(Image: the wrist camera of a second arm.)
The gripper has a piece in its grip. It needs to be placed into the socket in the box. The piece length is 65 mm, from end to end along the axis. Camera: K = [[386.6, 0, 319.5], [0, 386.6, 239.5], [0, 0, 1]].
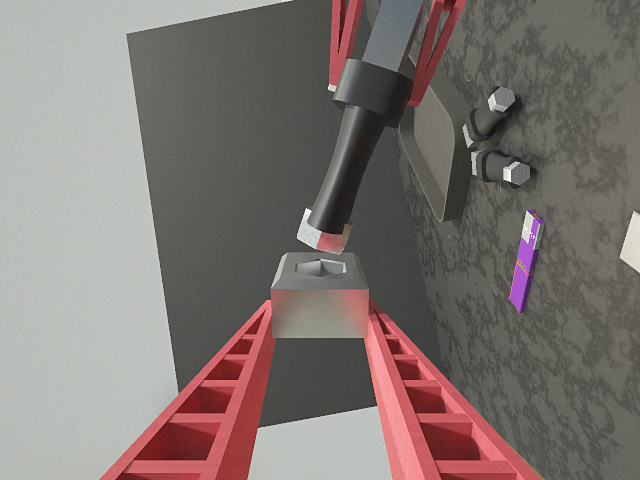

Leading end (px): (320, 244)
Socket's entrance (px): (320, 267)
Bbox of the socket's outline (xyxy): [296, 259, 344, 275]
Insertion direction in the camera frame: [0.00, 0.97, 0.25]
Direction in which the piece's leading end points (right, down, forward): [-0.33, 0.92, 0.22]
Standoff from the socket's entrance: 6.8 mm
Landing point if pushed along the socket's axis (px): (320, 267)
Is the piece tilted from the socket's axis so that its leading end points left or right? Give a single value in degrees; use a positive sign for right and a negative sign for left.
-19
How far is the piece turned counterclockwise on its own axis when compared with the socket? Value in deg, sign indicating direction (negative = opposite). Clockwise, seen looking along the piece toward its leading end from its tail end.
-11
